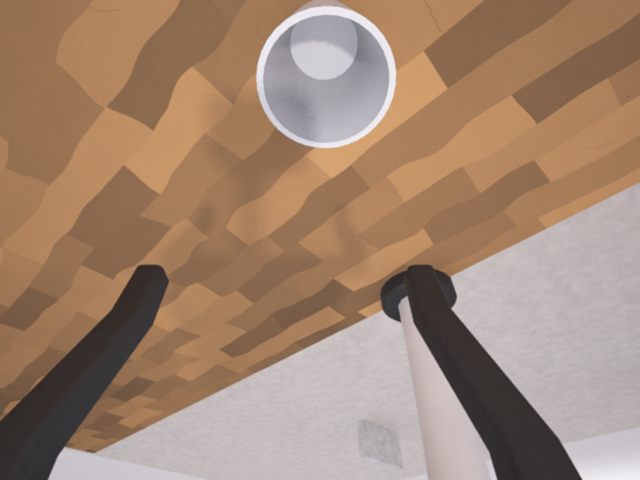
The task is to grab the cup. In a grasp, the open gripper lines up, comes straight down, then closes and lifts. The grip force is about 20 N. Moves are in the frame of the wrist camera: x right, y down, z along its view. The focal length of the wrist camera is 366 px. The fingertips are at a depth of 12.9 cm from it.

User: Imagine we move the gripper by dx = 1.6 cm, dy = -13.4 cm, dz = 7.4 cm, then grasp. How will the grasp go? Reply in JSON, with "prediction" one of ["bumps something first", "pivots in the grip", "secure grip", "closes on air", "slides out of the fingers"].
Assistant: {"prediction": "slides out of the fingers"}
